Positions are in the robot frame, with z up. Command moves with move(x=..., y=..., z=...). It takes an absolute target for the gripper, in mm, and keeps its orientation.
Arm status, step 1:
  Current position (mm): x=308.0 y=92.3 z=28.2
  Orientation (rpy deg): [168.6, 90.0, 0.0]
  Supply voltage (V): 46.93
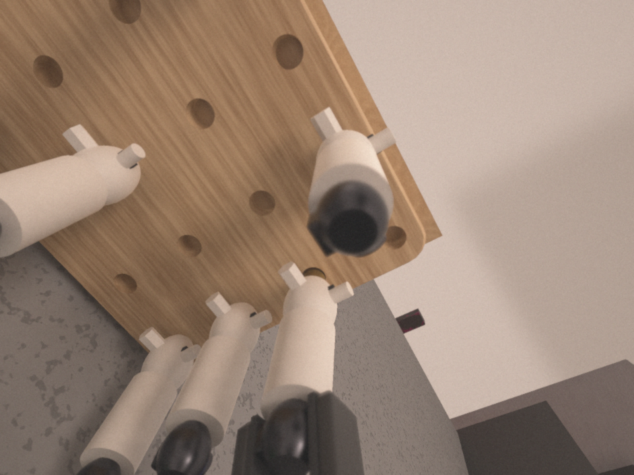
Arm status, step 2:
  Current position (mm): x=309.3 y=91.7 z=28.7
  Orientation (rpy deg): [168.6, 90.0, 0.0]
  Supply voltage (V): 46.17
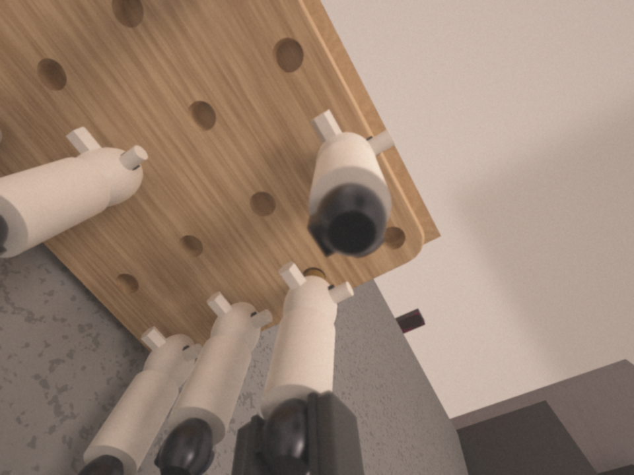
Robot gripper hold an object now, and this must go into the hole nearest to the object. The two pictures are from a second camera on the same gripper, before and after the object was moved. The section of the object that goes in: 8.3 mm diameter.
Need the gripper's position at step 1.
x=308.0 y=92.3 z=28.2
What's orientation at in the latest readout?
[168.6, 90.0, 0.0]
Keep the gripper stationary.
move(x=309.3, y=91.7, z=28.7)
